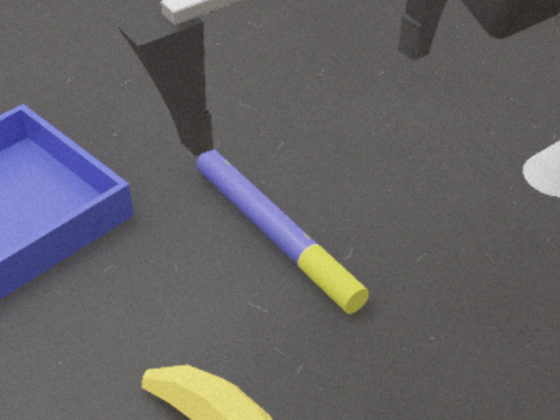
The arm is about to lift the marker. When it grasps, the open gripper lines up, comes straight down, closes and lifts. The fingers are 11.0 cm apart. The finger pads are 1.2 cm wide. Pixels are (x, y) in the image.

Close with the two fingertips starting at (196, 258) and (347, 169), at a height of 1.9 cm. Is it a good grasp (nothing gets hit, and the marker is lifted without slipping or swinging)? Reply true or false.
false
